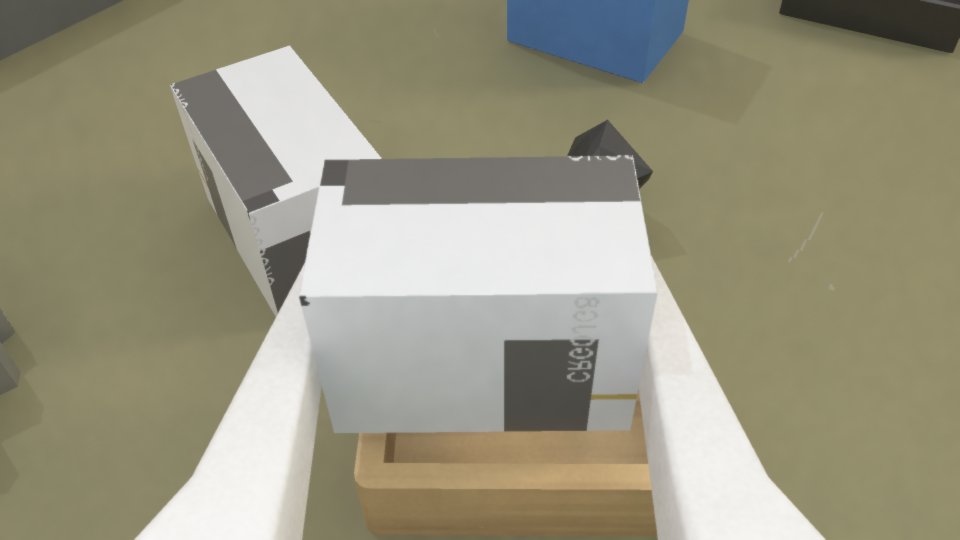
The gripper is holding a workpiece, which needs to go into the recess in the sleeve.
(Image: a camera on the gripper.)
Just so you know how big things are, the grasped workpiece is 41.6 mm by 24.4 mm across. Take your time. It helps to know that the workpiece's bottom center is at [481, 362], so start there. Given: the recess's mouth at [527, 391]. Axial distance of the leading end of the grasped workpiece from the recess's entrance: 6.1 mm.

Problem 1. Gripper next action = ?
Shift the workpiece 0.69 cm right and 0.10 cm toward the camera. Then push it straight in.

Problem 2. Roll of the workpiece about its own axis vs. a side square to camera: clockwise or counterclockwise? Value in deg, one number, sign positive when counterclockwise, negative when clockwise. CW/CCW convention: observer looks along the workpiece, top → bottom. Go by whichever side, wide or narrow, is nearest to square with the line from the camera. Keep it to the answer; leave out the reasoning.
-1
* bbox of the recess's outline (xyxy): [383, 327, 675, 464]
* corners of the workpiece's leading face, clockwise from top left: [351, 301], [612, 298], [630, 430], [334, 433]
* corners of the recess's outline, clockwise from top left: [397, 327], [655, 328], [675, 464], [383, 463]
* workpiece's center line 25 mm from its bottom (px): [478, 245]
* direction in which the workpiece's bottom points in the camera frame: [0.02, 0.68, 0.74]
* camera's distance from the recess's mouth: 13.6 cm
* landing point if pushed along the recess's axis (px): [482, 385]
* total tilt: 0 degrees
